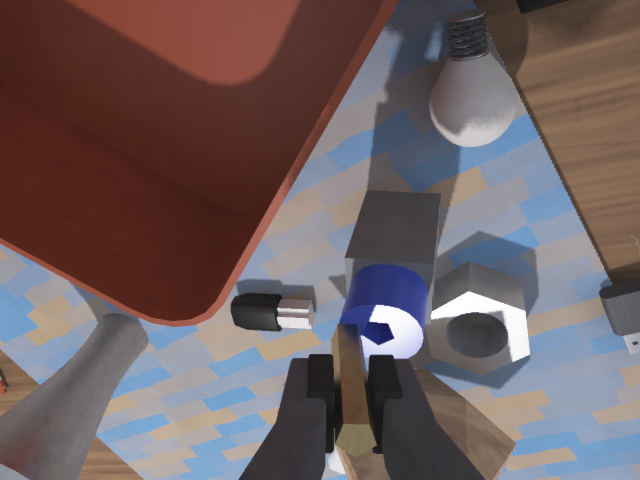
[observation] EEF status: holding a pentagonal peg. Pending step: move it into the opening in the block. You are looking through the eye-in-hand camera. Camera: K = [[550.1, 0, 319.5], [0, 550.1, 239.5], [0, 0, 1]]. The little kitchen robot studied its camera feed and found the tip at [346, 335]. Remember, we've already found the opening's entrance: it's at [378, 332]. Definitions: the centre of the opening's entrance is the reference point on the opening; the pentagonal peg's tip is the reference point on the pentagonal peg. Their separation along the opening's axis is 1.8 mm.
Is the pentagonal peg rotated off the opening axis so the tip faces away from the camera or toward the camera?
Away
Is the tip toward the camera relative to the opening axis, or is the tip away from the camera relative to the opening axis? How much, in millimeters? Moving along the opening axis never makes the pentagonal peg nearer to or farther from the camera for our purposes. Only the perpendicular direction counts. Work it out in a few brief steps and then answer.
Tip at [346, 335], opening at [378, 332]
Gap along the axis ≈ 1.8 mm
Pushed straight in, it lands at [347, 331]
Its miss has a component of 6.5 px away from the camera
Scale that way ≈ 2.39 px/mm
Offset = 6.5 / 2.39 = 2.7 mm
So: Away, 2.7 mm
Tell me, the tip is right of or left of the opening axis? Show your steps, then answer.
Tip at [346, 335], opening at [378, 332]
Gap along the axis ≈ 1.8 mm
Pushed straight in, it lands at [347, 331]
Its miss has a component of 29.8 px left
Scale that way ≈ 3.3 px/mm
Offset = 29.8 / 3.3 = 9.0 mm
So: Left
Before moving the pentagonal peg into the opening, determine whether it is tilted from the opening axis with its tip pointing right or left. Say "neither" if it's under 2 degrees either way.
Left
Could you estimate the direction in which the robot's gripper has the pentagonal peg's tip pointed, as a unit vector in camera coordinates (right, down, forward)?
[0.00, -0.32, 0.95]
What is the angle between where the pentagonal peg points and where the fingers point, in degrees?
0 degrees
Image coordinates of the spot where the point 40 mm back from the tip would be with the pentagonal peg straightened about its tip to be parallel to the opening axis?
[316, 447]
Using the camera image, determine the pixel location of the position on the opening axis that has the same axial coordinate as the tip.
[377, 337]
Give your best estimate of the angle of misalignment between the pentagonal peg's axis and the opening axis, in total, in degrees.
20 degrees
